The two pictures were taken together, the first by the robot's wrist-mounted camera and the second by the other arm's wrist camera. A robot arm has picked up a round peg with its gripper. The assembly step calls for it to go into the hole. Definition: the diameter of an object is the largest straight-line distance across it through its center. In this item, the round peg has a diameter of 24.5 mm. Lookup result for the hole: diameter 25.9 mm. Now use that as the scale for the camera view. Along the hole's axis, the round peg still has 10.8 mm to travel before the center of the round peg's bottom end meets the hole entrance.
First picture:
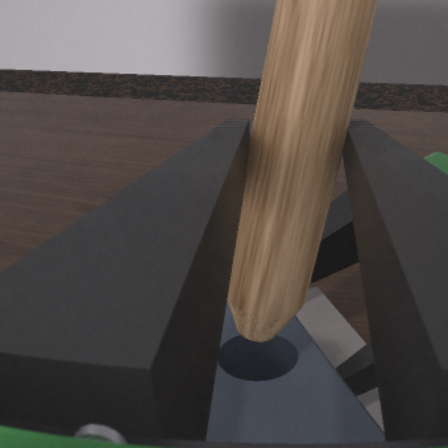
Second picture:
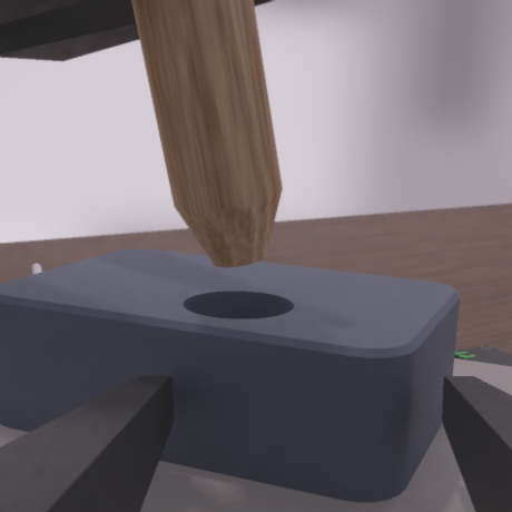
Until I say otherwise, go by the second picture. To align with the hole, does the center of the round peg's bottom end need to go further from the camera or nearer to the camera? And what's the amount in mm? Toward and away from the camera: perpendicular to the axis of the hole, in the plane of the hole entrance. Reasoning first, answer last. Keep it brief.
The second picture: lower end at (239, 258), hole at (238, 304)
The first picture: lower end at (256, 328), hole at (257, 355)
Let g be the gap along the axis, d the offset away from the second picture's camera, and s the offset to the right in the second picture
s ≈ 0.0 mm
In the second picture it looks 10.4 mm out along the axis: 0.97 g + 0.25 d = 10.4
In the first picture it looks 0.0 mm across the axis (right is positive): -0.73 d - 0.68 s = 0.0
Solving: g = 10.7 mm, d = 0.0 mm
So: 0.0 mm
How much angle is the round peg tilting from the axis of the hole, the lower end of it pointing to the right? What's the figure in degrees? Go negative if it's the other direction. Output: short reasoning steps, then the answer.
Lower end at (239, 258)
50 mm back along its center line: (198, 29)
If it were straight, that would be at (243, 27)
The difference has a component of 44.6 px to the left
At about 4.79 px/mm, that's 44.6 / 4.79 = 9.3 mm
Its top leans asin(9.3 / 50) = 11° that way, so its lower end points to the right
So: 11
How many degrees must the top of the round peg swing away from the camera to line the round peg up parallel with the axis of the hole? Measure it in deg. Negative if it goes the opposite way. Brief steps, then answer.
If it were straight, the round peg would be seen about 79° from end-on
It's seen about 74° from end-on
Its top leans 79 - 74 = 5° nearer to the camera, so its lower end points further from the camera
So: 5
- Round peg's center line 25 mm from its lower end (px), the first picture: (270, 264)
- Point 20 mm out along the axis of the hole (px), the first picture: (255, 304)
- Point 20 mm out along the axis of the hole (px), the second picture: (240, 218)
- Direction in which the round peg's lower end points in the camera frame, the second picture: [0.14, 0.92, 0.36]
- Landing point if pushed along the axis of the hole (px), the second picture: (238, 304)
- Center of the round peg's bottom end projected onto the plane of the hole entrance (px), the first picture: (257, 355)
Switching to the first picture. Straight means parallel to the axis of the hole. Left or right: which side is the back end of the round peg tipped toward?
Right
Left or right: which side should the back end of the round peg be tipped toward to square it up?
Left
